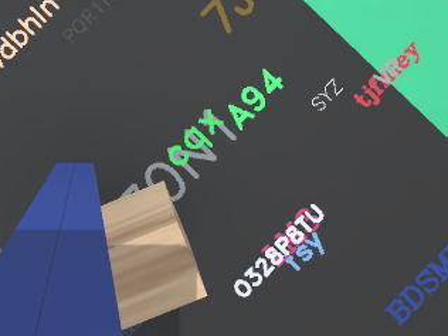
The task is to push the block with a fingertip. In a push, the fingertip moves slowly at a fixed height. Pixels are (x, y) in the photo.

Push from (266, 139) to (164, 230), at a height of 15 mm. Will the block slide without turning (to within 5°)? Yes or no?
Yes
